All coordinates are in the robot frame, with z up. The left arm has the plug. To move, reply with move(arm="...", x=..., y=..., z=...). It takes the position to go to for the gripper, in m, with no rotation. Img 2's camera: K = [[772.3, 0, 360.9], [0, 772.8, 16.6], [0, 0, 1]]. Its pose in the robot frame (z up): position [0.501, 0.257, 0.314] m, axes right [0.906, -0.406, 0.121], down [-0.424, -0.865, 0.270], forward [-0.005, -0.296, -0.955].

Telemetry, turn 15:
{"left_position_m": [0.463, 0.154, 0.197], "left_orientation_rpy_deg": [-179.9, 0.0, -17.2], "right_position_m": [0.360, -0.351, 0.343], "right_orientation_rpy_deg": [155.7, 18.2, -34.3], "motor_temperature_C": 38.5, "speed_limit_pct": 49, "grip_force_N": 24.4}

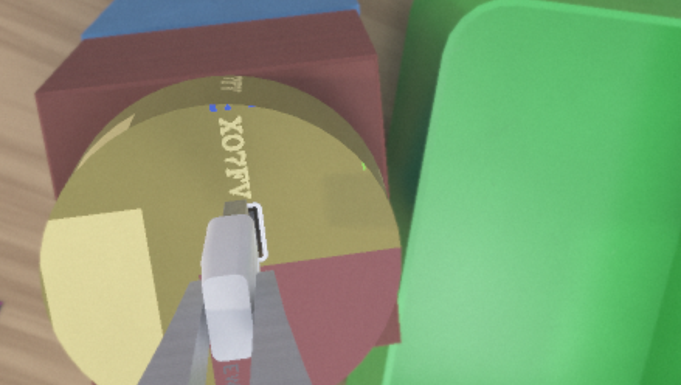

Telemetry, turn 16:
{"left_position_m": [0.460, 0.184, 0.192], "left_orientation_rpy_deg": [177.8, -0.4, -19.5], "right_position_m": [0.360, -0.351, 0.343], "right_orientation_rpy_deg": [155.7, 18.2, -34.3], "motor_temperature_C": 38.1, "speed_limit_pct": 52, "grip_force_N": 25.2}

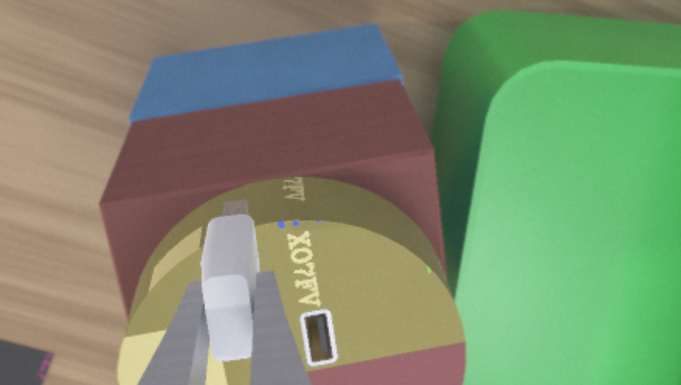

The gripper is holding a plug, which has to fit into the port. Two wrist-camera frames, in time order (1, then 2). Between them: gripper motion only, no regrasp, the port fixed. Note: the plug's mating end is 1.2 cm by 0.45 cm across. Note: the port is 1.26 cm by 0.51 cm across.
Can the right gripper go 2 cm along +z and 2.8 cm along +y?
move(arm="right", x=0.360, y=-0.323, z=0.363)
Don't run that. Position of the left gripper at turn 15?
[0.463, 0.154, 0.197]
